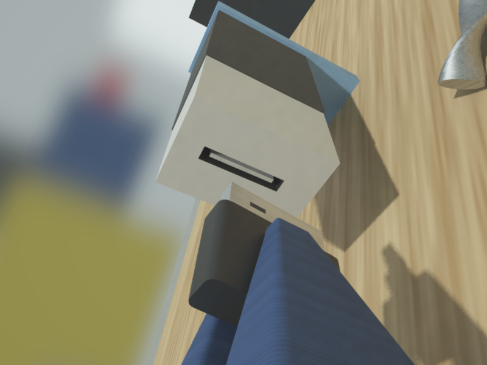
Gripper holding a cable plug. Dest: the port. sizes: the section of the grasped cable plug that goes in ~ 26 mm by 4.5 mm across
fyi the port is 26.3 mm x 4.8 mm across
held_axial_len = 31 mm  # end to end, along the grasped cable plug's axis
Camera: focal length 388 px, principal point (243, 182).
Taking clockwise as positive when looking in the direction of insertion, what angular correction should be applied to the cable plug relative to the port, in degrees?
-6°
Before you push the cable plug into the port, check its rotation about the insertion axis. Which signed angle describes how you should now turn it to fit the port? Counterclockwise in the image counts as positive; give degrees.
+6°
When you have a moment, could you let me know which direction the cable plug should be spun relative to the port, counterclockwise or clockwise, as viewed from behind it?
Counterclockwise
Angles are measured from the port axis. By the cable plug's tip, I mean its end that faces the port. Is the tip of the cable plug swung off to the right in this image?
Yes.
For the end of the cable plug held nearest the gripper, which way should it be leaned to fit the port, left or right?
right
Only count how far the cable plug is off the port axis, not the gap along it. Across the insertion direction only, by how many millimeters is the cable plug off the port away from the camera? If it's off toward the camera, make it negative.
-4.2 mm
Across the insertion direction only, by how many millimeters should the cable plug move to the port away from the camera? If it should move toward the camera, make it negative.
+4.2 mm
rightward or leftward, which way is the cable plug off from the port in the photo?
rightward
